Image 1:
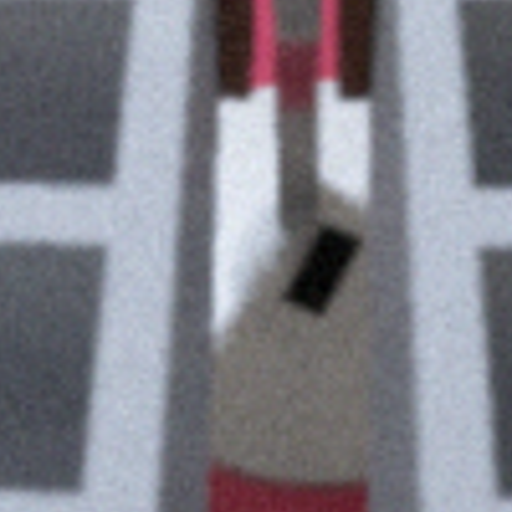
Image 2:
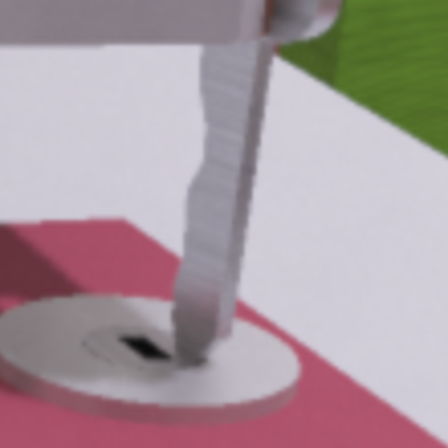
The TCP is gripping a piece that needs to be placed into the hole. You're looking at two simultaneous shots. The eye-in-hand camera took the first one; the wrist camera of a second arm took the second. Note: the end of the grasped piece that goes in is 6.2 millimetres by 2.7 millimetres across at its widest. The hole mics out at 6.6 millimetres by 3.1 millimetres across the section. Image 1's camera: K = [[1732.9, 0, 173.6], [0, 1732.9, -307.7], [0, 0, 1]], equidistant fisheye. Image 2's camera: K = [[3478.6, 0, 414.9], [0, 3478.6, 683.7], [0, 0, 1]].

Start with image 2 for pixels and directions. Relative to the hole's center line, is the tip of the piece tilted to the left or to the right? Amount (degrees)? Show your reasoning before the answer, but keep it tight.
Tip at (193, 356)
20 mm back along its center line: (222, 155)
If it were straight, that would be at (217, 153)
The difference has a component of 4.6 px to the right
At about 10.84 px/mm, that's 4.6 / 10.84 = 0.4 mm
Its rear end leans asin(0.4 / 20) = 1° that way, so its tip points to the left
So: left, 1 degree
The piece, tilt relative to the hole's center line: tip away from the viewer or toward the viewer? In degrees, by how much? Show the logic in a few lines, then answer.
Tip at (193, 356)
20 mm back along its center line: (222, 155)
If it were straight, that would be at (217, 153)
The difference has a component of 0.6 px toward the viewer
At about 3.04 px/mm, that's 0.6 / 3.04 = 0.2 mm
Its rear end leans asin(0.2 / 20) = 1° that way, so its tip points away from the viewer
So: away, 1 degree
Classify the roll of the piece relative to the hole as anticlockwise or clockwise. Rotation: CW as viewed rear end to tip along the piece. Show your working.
Across its tip, its midline runs from (185, 353) to (200, 359)
Matched to the hole, that would run from (188, 353) to (197, 360)
So it's rolled about 25° anticlockwise
So: anticlockwise
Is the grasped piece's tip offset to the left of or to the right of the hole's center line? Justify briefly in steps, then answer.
Tip at (193, 356), hole at (145, 348)
Gap along the axis ≈ 0.2 mm
Pushed straight in, it lands at (192, 358)
Its miss has a component of 48.4 px to the right
Scale that way ≈ 10.56 px/mm
Offset = 48.4 / 10.56 = 4.6 mm
So: right
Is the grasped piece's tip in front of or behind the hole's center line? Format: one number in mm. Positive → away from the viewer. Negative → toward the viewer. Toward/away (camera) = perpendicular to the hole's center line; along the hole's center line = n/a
-1.1
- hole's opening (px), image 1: (322, 269)
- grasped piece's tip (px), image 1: (297, 209)
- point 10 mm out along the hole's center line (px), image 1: (325, 192)
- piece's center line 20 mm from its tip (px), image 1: (297, 28)
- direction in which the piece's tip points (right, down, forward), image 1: [0.06, 0.75, 0.66]
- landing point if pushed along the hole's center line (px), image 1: (297, 211)
